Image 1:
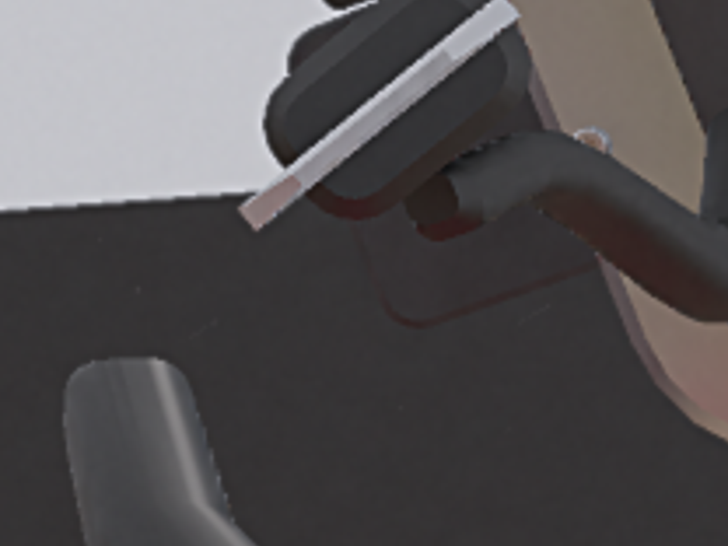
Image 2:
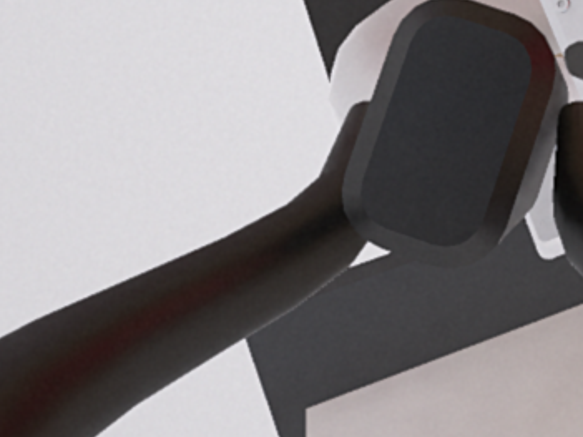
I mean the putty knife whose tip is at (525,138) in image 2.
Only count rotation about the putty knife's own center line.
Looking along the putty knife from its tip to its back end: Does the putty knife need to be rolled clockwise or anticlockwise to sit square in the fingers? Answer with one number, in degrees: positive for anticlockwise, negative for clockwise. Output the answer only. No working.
-18
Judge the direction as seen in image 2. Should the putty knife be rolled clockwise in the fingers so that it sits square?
No
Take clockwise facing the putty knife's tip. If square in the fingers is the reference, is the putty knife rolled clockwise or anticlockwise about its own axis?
Anticlockwise
